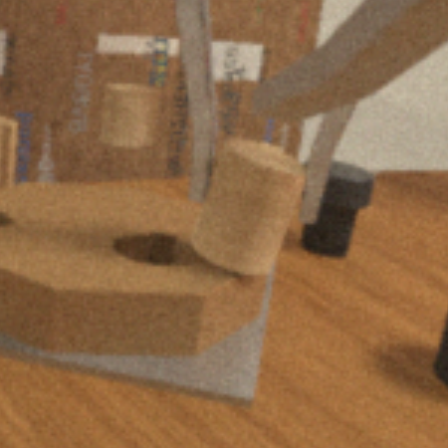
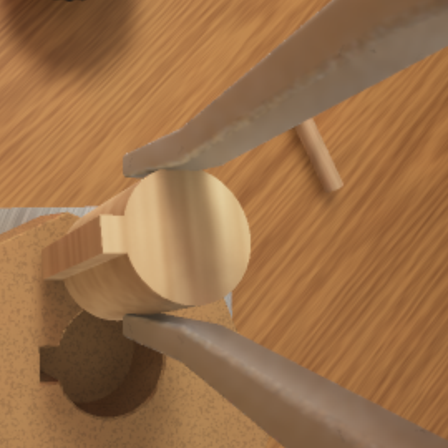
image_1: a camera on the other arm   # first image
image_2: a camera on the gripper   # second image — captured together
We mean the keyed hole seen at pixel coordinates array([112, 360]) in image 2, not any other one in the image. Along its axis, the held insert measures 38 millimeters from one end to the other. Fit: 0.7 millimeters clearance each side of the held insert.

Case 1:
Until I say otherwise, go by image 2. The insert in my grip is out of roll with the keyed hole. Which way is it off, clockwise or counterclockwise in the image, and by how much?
Clockwise, by 1.6°.
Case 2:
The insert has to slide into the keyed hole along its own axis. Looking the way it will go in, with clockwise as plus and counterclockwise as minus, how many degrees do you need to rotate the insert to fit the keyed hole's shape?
-1.6°
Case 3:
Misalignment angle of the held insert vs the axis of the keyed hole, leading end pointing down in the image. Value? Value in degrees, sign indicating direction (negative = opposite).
10.6
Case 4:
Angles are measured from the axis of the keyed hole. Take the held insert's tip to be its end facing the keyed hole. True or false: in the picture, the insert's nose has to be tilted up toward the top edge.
True
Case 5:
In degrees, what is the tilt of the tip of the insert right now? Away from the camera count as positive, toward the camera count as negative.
+2.8°
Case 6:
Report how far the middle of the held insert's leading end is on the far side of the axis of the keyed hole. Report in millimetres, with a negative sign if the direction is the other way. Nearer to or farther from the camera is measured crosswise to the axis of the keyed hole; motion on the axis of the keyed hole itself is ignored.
-7.0
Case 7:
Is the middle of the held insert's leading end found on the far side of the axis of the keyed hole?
No
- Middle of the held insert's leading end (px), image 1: (230, 254)
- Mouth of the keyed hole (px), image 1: (156, 249)
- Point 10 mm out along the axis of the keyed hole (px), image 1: (159, 222)
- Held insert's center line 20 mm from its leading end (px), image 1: (250, 202)
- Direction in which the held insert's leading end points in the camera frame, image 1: [-0.28, 0.86, 0.42]
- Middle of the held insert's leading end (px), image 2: (113, 264)
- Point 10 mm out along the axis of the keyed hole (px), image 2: (129, 366)
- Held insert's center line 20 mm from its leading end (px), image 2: (148, 249)
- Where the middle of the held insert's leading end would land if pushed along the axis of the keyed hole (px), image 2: (108, 263)
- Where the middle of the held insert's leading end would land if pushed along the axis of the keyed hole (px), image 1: (229, 262)
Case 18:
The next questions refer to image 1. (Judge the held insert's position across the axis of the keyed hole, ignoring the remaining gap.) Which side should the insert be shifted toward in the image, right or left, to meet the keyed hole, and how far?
Left, 26.2 mm
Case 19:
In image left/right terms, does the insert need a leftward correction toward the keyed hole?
Yes
